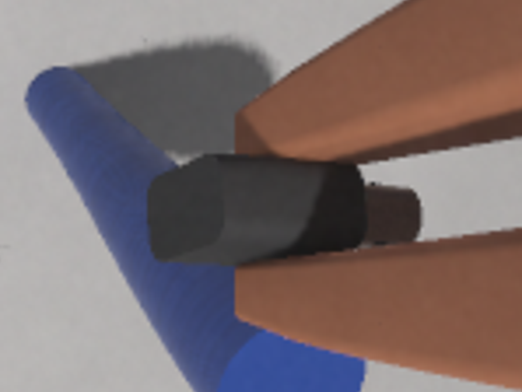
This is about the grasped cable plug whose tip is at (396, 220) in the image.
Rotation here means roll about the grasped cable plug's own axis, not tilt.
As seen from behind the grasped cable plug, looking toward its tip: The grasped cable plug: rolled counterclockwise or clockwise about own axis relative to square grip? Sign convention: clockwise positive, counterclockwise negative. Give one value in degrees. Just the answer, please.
-6
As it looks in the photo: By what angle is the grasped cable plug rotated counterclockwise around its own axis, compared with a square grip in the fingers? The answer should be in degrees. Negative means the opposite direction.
6
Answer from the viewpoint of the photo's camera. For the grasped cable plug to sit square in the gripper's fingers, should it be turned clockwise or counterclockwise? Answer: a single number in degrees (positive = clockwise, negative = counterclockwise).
6
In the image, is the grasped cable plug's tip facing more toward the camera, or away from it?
away
